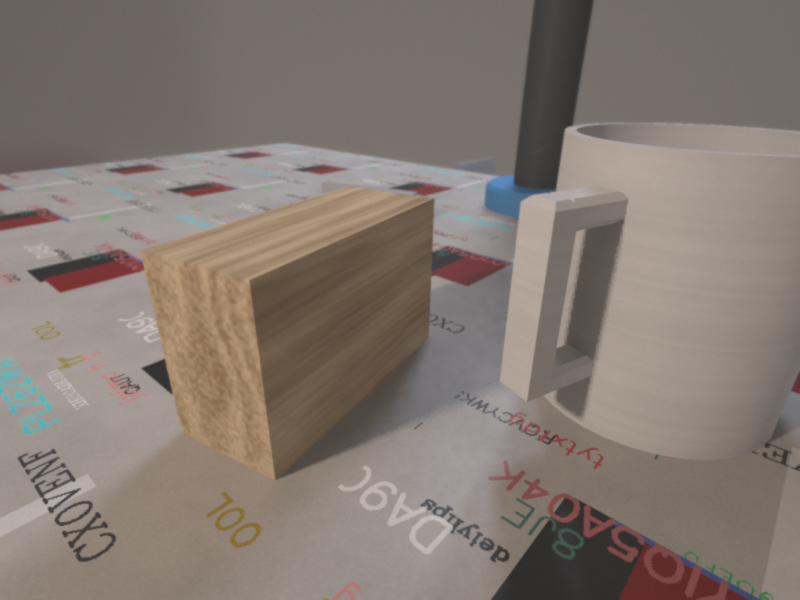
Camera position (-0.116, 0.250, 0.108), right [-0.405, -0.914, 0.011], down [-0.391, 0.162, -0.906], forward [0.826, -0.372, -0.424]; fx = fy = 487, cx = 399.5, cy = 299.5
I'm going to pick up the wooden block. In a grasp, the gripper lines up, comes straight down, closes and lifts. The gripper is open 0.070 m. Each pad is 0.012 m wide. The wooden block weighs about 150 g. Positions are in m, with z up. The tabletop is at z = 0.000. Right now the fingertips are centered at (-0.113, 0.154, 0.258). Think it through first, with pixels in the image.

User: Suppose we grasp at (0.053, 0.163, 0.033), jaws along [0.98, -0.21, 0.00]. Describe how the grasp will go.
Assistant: Open fingertips: (407, 243) and (449, 305)
Their height above the table: 0.033 m
Way in: clear.
The fingers overlap it by 0.030 m from their tips.
They meet a corner or a slope.
That's too steep for friction to hold.
Answer: It slips out as the fingers close.
